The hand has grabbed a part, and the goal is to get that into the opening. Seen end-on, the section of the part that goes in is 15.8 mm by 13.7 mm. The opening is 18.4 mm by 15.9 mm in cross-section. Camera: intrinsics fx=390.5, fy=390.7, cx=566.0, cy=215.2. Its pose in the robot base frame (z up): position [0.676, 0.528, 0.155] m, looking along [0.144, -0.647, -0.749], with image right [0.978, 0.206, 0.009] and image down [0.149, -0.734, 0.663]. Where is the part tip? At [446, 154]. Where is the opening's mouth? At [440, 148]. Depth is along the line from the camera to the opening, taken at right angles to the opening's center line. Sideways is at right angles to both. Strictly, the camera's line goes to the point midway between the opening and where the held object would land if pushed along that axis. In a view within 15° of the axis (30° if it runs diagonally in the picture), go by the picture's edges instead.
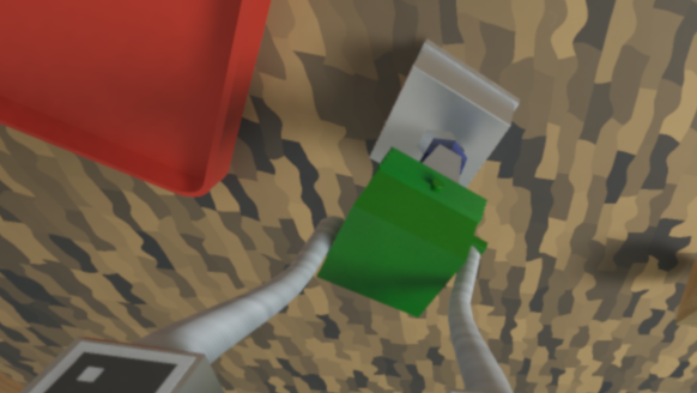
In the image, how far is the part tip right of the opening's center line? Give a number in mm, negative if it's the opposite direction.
2.8
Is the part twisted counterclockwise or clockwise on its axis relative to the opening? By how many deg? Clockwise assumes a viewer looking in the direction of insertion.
clockwise, 1°
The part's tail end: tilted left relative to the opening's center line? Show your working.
Leading end at [446, 154]
50 mm back along its center line: [399, 248]
If it were straight, that would be at [406, 254]
The difference has a component of 8.2 px left
At about 3.9 px/mm, that's 8.2 / 3.9 = 2.1 mm
Its tail end leans asin(2.1 / 50) = 2° that way, so its leading end points right
=> yes
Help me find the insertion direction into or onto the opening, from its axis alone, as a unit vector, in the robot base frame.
[0.00, 0.00, -1.00]
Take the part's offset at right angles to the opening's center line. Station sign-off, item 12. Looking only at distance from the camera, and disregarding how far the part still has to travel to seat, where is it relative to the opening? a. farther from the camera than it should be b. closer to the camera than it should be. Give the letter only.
b
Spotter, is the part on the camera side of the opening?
Yes
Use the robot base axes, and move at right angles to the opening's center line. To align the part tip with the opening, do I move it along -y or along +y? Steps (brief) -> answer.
Move right ≈ -2.8 mm, along [0.95, -0.30, 0.00]
Move farther from the camera ≈ 4.9 mm, along [-0.30, -0.95, 0.00]
y: -2.8 × -0.3 + 4.9 × -0.95 = -3.8 mm
=> -y
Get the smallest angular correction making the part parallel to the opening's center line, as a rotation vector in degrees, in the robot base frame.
[2, 2, 0]
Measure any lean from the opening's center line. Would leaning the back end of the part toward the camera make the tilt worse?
Yes
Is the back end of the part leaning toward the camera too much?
Yes
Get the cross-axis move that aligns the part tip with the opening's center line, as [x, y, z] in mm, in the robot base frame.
[-4.1, -3.8, 0.0]
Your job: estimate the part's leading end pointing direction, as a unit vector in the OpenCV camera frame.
[0.01, -0.63, 0.78]
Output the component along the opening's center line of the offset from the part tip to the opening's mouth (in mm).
9.0 mm
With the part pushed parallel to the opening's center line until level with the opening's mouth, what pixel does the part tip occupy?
[451, 142]
